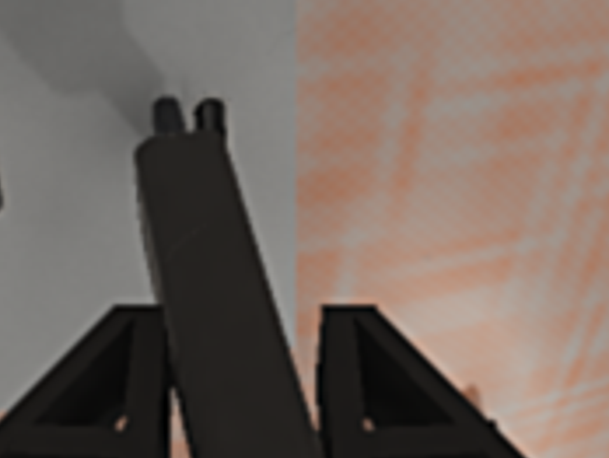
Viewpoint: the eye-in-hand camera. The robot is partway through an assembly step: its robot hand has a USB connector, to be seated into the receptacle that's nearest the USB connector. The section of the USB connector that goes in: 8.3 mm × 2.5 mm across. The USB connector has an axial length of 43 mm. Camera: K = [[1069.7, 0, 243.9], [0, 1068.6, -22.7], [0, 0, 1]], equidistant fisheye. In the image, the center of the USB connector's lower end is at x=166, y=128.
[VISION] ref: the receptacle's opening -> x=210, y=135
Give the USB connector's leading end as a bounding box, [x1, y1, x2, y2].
[151, 93, 181, 161]
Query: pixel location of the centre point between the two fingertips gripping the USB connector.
x=244, y=342
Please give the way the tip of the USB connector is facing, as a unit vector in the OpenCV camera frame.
[-0.22, -0.57, 0.79]
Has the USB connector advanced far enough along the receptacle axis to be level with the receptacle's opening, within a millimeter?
yes
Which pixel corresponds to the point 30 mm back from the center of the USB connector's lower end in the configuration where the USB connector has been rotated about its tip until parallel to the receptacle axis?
x=265, y=388
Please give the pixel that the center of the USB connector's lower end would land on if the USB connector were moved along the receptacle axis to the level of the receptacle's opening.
x=164, y=123
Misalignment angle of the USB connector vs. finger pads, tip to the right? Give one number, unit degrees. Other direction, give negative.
-12.7
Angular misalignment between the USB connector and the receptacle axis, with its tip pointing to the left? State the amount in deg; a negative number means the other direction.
-4.5
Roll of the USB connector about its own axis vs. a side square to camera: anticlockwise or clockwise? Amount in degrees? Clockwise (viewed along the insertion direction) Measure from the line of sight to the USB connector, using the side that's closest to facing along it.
clockwise, 7.4°
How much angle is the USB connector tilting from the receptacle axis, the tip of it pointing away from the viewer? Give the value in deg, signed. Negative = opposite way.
-3.9
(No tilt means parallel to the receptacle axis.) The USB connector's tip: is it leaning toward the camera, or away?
toward
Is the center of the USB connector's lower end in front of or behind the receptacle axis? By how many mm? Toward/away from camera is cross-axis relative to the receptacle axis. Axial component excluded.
in front, 3.3 mm
